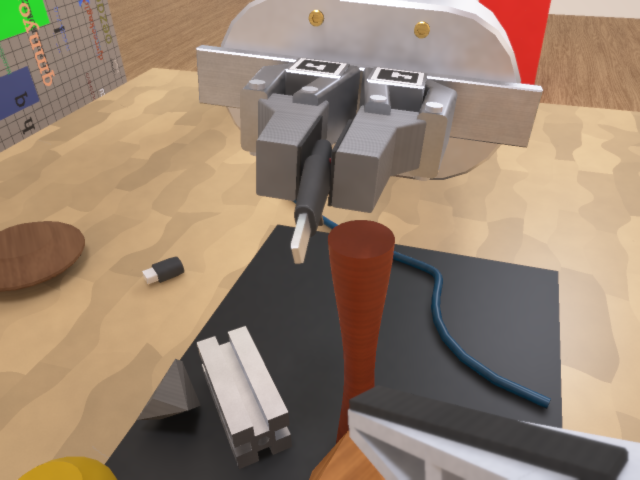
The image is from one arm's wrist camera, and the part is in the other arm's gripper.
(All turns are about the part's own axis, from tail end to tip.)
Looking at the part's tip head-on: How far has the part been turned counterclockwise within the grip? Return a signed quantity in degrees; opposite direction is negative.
+13
